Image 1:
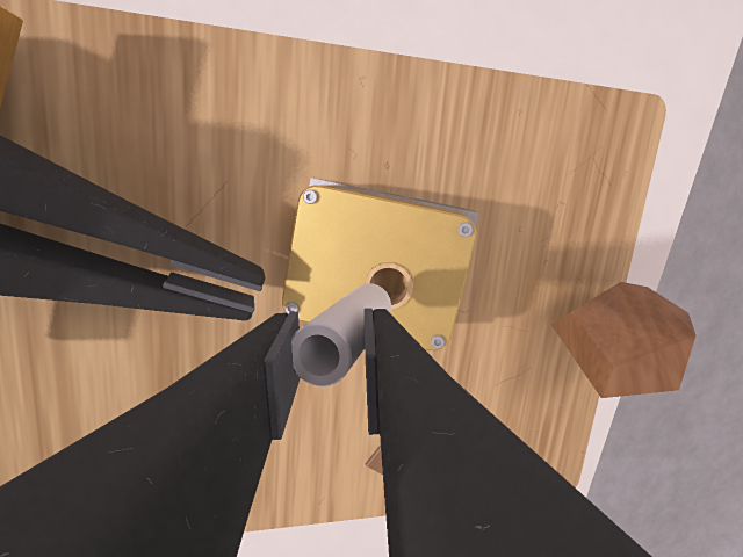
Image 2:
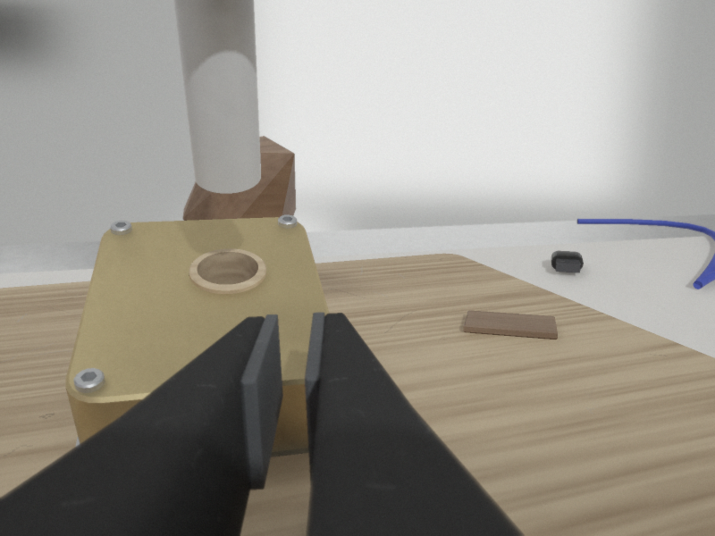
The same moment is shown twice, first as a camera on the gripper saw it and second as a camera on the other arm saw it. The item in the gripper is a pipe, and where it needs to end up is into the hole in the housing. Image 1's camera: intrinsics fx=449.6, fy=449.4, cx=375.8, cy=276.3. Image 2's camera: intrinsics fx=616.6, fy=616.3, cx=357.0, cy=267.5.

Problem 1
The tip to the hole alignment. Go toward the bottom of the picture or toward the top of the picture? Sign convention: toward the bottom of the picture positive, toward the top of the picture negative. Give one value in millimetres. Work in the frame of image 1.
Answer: -0.1
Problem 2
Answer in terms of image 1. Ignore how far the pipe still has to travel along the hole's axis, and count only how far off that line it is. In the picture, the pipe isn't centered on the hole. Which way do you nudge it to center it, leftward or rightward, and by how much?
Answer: Rightward, 4.7 mm
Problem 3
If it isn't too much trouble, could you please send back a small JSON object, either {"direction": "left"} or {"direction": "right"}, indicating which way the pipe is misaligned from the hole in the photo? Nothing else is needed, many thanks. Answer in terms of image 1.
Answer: {"direction": "left"}
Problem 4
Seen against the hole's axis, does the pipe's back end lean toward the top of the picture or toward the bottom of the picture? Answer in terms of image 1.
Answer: Up
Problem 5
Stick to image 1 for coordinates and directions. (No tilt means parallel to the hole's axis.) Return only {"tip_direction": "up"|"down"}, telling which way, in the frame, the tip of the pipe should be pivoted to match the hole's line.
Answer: {"tip_direction": "up"}
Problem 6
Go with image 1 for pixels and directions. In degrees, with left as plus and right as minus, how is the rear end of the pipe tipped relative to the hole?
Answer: +5°
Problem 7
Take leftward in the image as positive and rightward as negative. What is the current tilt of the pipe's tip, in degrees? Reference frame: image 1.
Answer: -5°
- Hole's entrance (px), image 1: x=388, y=286
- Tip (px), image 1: x=369, y=304
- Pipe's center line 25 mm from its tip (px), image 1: x=353, y=321
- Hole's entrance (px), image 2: x=228, y=267
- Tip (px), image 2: x=228, y=176
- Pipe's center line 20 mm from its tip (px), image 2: x=222, y=98
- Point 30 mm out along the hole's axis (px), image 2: x=223, y=167
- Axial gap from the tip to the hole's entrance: 29.8 mm
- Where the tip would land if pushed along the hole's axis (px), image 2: x=232, y=276
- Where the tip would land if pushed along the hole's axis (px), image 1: x=377, y=286
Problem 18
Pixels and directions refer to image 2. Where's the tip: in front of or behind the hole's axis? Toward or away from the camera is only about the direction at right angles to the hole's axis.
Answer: In front
